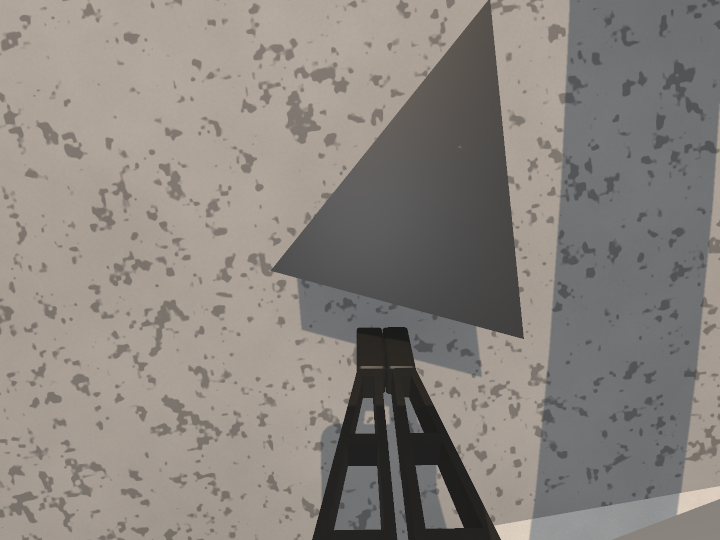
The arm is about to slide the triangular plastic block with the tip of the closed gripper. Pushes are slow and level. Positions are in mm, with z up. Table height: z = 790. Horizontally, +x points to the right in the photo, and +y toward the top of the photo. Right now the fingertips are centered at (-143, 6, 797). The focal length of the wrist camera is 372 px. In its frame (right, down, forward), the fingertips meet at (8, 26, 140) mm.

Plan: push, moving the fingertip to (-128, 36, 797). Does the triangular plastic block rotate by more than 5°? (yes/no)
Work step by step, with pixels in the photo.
The push goes from (381, 339) to (422, 258).
In the photo, it goes mostly up.
The center of mass is at (414, 212). Projected to the push's height, it's at (407, 213).
The push's line passes right of the center of mass.
Pushing up, right of the center of mass, turns it counterclockwise.
Answer: yes

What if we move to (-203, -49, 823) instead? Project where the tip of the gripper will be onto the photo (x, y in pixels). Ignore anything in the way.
(201, 528)
